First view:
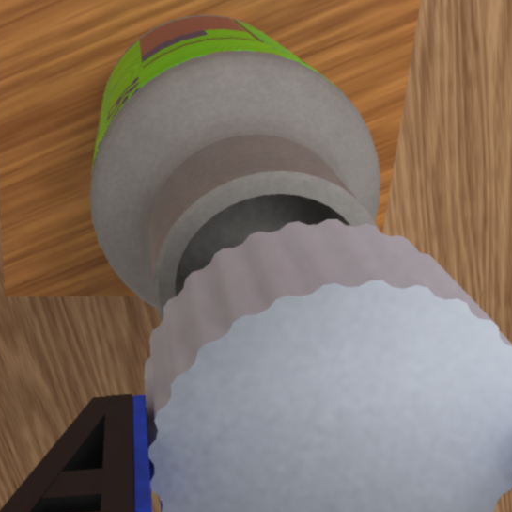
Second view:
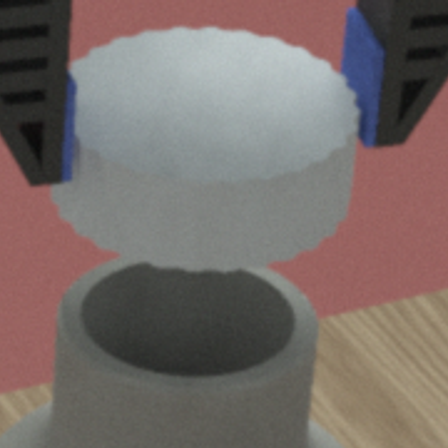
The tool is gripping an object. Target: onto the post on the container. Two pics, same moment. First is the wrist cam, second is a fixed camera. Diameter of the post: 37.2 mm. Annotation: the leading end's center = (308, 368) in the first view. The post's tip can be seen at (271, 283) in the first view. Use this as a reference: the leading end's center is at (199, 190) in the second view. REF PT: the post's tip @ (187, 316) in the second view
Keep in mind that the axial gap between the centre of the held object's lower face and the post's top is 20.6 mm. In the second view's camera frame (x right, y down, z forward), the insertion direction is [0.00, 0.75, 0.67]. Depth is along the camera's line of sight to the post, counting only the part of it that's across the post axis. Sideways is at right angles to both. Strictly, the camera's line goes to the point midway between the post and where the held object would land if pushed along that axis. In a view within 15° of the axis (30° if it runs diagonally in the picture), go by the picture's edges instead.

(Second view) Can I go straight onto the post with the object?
Yes. It's lined up and straight, so guide it straight on.
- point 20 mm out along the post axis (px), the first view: (305, 365)
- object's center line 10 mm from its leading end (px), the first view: (332, 426)
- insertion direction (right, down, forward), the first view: [-0.07, -0.33, 0.94]
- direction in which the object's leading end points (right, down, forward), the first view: [-0.07, -0.33, 0.94]
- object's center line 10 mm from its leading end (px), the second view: (204, 127)
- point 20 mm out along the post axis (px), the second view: (197, 194)
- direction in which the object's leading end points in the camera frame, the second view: [0.00, 0.75, 0.67]
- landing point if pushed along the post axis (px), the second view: (189, 316)
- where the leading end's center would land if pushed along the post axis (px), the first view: (272, 284)
